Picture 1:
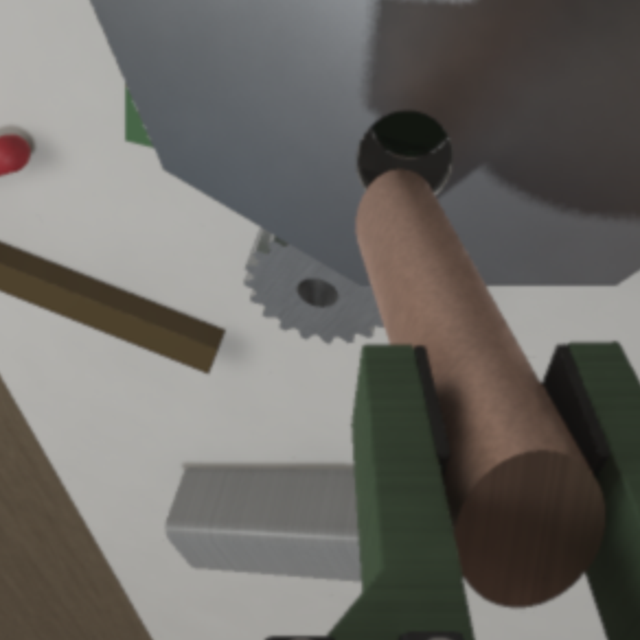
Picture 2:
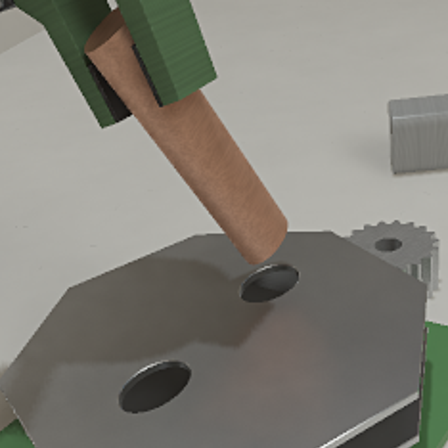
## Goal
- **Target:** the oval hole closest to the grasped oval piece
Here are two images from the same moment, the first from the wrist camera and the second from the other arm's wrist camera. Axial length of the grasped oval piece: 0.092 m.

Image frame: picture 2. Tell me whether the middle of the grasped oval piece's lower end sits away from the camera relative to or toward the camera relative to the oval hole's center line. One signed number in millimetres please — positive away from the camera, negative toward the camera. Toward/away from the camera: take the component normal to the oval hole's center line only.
5
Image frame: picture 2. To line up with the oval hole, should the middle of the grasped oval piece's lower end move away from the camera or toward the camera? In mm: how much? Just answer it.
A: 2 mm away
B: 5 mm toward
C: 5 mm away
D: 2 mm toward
B
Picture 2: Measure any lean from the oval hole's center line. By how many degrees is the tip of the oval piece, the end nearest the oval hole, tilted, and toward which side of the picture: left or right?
23° to the right
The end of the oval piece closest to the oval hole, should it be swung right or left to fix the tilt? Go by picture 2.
It should be swung left.
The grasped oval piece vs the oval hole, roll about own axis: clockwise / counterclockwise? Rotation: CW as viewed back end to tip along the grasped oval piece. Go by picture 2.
counterclockwise
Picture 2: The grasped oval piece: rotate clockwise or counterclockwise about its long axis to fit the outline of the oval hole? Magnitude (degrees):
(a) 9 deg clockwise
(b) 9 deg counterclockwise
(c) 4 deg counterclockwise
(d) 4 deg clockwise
a
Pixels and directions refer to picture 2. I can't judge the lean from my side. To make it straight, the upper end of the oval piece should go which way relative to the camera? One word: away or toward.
away
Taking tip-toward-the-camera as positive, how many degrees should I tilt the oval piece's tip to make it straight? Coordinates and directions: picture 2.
6 degrees
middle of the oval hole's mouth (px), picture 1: (403, 161)
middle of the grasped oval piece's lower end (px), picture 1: (396, 222)
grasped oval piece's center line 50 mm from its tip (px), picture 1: (449, 345)
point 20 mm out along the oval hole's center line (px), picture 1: (393, 214)
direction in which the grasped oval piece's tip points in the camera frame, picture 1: [0.02, -0.37, 0.93]
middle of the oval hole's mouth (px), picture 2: (269, 282)
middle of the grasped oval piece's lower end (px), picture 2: (266, 239)
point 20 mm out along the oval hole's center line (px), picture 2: (261, 239)
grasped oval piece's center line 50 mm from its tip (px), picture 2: (193, 137)
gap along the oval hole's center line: 17 mm
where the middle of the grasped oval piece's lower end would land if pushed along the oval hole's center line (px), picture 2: (273, 275)
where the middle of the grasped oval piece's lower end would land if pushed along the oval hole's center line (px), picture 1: (405, 178)
